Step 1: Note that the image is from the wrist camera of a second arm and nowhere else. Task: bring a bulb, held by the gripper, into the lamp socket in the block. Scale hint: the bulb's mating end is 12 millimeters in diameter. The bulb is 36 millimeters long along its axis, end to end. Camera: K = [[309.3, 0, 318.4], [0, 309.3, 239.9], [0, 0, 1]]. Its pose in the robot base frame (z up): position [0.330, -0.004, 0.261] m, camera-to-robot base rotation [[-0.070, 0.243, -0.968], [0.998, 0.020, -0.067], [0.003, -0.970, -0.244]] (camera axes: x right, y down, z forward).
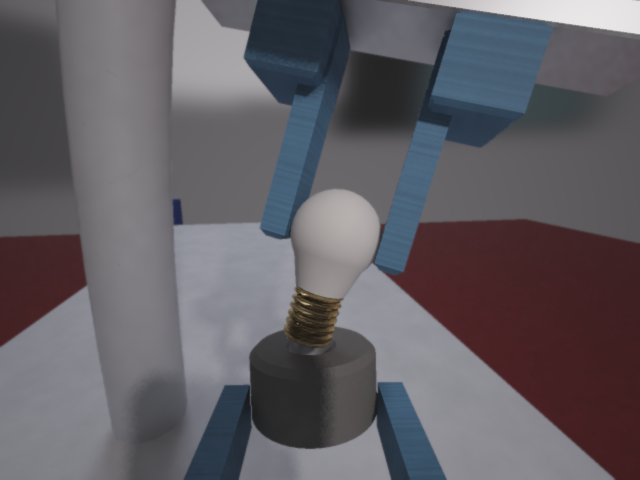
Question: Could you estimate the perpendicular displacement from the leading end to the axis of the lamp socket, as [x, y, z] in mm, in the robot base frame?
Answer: [-4.3, 0.6, -0.8]

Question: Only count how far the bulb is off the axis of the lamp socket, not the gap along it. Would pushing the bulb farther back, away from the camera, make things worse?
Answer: No

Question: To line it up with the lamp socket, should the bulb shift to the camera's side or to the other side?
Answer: the other side

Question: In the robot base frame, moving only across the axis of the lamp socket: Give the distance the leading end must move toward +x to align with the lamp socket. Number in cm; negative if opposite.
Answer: -0.43

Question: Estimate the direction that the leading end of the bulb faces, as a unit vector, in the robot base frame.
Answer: [0.16, -0.26, -0.95]

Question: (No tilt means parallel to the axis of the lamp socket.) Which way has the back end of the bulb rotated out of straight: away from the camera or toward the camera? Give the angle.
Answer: Toward the camera, 4°

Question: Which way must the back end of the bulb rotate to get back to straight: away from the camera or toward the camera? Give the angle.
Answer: Away from the camera, 4°

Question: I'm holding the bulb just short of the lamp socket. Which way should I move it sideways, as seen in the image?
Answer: Right.

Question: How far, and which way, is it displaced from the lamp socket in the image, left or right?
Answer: 1.1 mm left

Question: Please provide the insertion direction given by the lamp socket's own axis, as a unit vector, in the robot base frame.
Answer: [0.20, 0.05, -0.98]

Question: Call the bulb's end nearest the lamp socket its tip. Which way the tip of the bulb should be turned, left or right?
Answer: It should be turned to the right.

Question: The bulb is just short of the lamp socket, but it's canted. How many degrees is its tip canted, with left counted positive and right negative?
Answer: +17°
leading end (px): (306, 336)
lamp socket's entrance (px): (311, 344)
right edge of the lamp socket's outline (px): (336, 343)
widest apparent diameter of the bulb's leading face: 48 px
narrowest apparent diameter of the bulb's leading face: 19 px
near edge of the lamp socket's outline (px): (311, 355)
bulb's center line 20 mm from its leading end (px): (329, 256)
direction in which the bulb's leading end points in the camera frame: [-0.27, 0.96, 0.09]
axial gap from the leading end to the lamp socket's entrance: 0.37 cm
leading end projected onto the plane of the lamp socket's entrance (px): (307, 351)
